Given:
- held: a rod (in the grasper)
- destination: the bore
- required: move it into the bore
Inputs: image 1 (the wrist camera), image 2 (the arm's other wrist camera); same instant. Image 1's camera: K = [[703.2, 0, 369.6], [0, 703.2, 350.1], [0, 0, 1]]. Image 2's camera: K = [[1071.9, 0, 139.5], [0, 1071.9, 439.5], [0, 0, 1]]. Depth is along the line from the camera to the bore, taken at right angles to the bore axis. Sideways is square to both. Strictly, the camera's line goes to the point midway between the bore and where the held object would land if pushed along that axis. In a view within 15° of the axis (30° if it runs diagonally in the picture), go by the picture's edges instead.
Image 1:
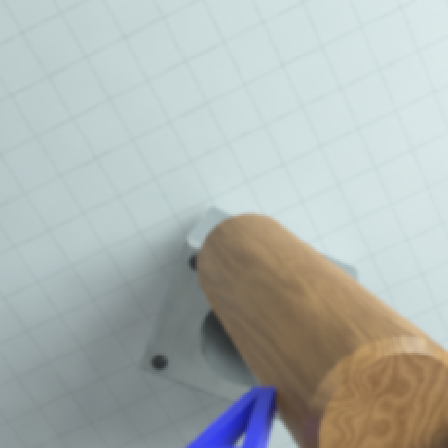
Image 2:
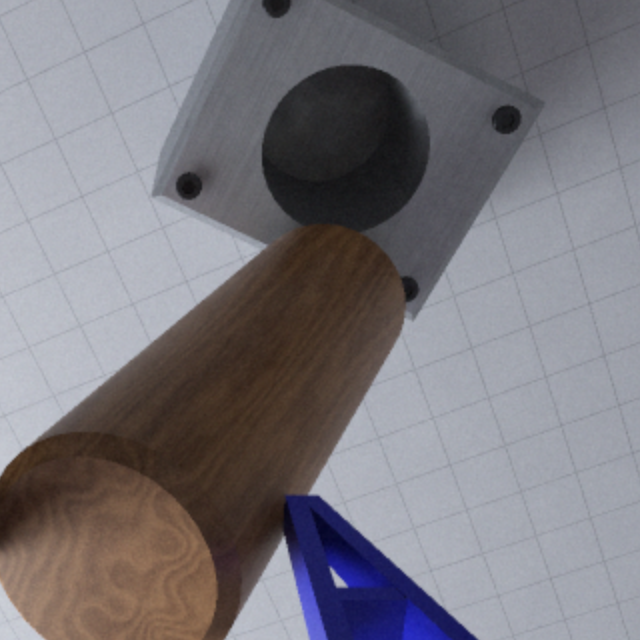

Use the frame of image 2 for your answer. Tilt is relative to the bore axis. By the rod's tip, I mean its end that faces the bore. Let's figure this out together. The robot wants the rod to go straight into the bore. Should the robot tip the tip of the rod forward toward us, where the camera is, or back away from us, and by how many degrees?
Forward toward us, 9 degrees.
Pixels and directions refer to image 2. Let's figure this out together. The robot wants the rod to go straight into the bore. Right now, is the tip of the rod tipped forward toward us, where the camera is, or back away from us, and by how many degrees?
Back away from us, 9 degrees.
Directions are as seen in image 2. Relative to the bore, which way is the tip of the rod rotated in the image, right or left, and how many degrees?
Right, 17 degrees
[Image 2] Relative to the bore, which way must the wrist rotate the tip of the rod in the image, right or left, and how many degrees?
Left, 17 degrees
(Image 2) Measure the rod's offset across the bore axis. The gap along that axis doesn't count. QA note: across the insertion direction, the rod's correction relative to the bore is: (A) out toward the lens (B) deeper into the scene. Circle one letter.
A
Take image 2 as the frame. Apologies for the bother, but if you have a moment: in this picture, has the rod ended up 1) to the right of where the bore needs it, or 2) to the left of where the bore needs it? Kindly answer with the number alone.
2
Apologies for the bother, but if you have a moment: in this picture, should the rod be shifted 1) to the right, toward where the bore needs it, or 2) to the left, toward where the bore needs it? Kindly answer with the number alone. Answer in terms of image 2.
1
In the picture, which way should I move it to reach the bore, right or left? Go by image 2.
right
